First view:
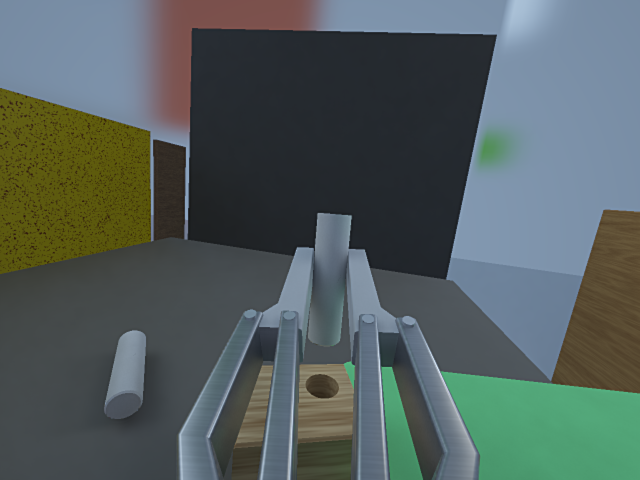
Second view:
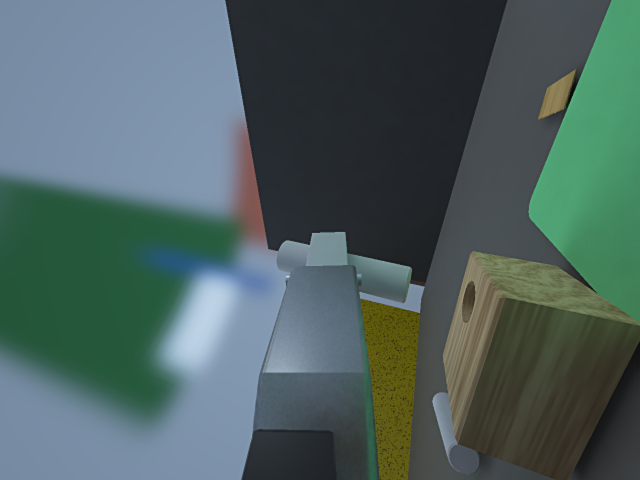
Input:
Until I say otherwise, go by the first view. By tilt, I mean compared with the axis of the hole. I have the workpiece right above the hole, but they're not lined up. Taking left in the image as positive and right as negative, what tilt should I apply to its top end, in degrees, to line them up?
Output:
-2°

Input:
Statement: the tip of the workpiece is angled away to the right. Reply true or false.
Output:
true

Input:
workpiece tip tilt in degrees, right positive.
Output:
2

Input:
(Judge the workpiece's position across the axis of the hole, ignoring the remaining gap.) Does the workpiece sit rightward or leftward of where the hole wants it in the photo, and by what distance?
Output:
Leftward, 2 mm

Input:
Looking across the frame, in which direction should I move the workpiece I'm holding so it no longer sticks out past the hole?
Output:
To the right.

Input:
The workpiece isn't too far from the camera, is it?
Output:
Yes, it is.

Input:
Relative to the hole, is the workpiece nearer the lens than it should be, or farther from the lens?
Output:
Farther

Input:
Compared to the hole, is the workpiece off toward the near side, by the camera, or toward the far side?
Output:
Toward the far side, 5 mm.

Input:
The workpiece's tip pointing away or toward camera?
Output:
toward

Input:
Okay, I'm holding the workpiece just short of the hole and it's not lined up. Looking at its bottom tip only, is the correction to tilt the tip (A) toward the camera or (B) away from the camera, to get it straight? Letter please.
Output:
B

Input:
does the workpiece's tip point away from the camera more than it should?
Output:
no
